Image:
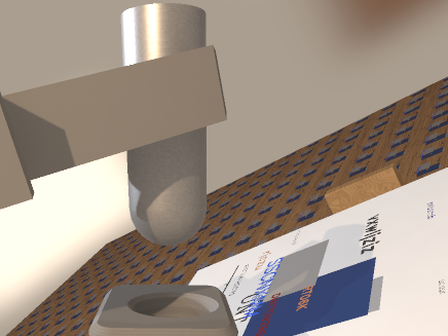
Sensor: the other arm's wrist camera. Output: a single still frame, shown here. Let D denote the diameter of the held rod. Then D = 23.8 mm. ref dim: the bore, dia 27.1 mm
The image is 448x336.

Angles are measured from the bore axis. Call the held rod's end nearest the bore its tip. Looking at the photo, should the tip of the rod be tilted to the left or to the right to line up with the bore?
To the left.

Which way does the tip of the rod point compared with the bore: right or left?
Right

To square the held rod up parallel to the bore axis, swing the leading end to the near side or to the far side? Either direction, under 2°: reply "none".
none
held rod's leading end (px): (168, 244)
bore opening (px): (173, 303)
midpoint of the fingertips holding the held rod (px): (179, 91)
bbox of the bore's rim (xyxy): [131, 293, 214, 316]
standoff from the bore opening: 19.9 mm
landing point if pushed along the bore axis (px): (168, 305)
